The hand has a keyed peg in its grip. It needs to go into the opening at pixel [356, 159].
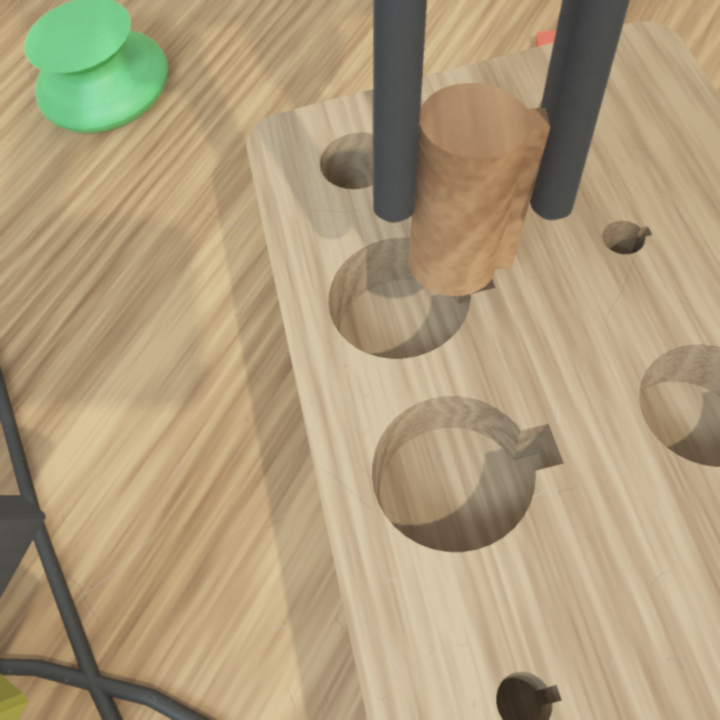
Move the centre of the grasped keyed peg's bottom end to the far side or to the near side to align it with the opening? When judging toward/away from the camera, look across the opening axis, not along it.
far side

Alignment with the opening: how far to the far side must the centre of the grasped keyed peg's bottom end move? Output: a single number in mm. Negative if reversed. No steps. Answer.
37.7

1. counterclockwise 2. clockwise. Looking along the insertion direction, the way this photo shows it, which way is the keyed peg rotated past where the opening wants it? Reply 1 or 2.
2

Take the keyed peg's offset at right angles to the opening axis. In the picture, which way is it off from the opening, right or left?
right

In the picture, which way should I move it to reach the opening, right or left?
left

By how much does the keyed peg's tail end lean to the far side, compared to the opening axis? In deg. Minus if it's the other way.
4

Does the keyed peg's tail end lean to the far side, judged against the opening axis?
yes

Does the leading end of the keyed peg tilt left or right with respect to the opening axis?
left

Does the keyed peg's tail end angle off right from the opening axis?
yes
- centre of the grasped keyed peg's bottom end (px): (452, 260)
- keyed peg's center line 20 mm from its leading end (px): (463, 186)
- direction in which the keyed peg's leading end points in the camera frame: [0.01, 0.52, 0.85]
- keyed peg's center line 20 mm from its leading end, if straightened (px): (452, 193)
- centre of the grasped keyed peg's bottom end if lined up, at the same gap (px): (351, 130)
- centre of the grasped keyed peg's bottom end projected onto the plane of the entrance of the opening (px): (452, 286)
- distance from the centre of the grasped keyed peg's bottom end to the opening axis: 41.8 mm
